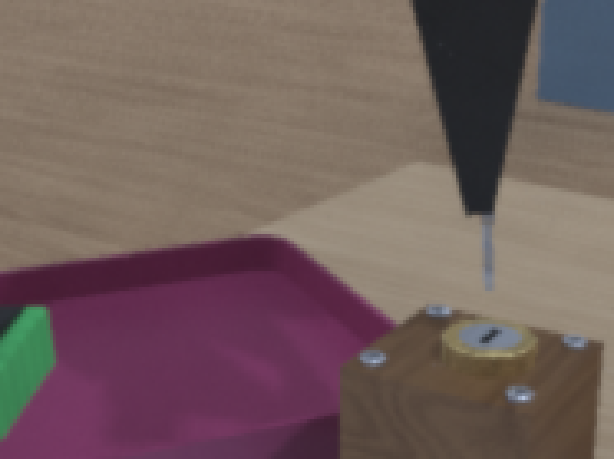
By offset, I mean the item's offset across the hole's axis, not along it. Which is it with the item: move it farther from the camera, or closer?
Move it closer to the camera, 4 mm.
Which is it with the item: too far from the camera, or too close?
Too far from the camera, 4 mm.
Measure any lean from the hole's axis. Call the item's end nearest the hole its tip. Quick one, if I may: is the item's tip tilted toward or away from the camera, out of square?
Away
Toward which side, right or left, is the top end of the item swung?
left
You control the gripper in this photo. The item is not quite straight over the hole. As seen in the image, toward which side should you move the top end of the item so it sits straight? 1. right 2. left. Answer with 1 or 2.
1
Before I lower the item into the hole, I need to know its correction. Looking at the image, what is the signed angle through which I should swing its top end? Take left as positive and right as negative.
-4°
